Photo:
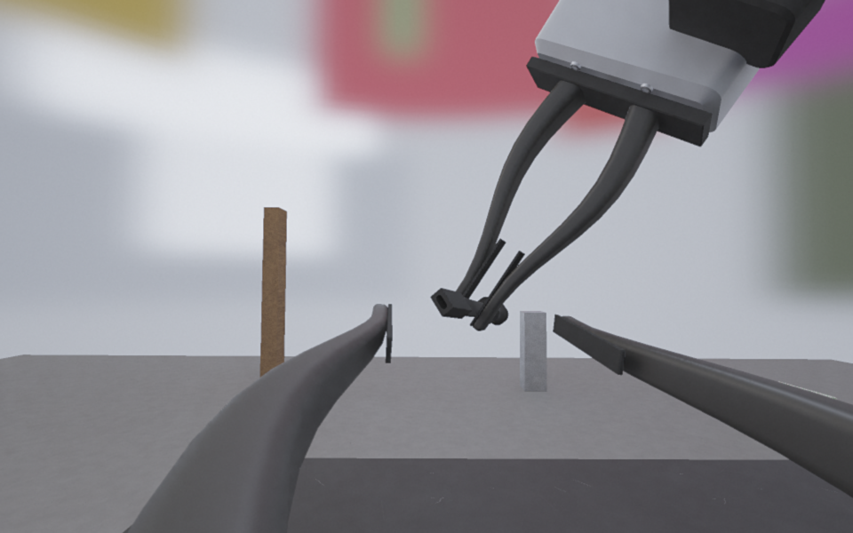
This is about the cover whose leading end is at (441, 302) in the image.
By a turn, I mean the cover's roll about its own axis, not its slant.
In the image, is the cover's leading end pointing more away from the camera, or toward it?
Toward
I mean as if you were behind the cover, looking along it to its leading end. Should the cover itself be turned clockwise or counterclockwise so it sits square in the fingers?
Clockwise
